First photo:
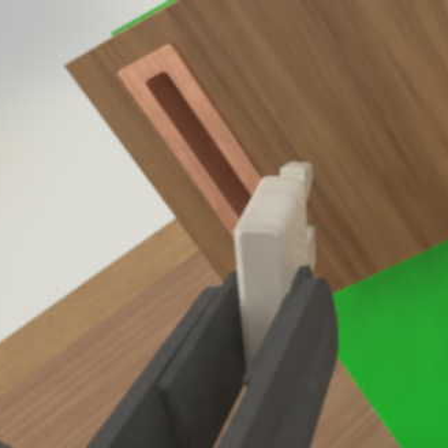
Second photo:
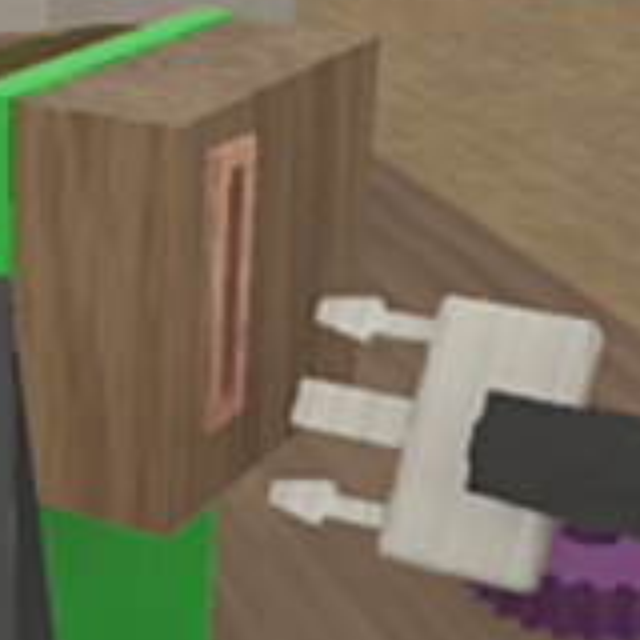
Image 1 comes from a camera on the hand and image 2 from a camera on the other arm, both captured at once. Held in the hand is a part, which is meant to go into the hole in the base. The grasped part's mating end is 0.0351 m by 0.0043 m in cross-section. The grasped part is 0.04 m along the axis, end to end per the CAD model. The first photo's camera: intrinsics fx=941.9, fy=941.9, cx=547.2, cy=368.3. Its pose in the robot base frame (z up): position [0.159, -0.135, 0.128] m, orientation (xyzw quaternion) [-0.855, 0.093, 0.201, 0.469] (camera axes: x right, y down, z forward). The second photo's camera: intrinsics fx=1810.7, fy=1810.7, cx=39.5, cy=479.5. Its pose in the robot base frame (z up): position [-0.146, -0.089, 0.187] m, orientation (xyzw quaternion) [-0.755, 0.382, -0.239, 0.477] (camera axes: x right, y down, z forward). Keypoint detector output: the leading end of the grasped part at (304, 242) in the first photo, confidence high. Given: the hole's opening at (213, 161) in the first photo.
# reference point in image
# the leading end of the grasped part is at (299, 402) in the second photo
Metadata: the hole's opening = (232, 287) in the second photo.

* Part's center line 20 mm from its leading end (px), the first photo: (287, 287)
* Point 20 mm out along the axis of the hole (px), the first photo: (182, 199)
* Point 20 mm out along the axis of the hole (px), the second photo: (361, 313)
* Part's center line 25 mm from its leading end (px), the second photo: (461, 437)
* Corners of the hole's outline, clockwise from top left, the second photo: (229, 170), (245, 162), (234, 396), (219, 407)
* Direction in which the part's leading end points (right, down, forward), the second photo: [-0.87, -0.22, 0.45]
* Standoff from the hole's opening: 7.6 mm
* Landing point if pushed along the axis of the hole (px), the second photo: (254, 392)
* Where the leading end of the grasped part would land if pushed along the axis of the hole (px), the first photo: (311, 226)

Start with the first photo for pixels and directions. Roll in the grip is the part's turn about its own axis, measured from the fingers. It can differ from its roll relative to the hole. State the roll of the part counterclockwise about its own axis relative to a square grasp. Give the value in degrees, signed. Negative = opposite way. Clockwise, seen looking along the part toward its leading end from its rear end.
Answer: -9.4

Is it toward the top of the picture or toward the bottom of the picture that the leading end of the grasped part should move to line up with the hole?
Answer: Up

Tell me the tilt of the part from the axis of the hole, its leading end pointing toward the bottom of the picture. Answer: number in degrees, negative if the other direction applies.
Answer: 0.5

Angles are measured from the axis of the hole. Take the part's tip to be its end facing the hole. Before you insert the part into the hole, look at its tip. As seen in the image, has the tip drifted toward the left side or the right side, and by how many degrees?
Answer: The left side, 2.4 degrees

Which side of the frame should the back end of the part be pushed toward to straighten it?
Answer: Left

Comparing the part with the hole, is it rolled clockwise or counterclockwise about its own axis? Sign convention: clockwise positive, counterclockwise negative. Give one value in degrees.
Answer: 30.3

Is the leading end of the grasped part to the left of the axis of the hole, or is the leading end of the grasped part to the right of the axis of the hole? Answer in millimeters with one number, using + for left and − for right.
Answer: -16.7

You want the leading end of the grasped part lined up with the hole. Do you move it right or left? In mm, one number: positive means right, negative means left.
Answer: -16.7

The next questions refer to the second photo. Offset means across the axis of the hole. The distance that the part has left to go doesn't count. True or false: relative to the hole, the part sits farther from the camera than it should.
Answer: True

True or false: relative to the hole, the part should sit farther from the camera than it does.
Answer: False

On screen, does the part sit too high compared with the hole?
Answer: No

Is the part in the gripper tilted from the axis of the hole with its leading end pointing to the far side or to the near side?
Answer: Near side
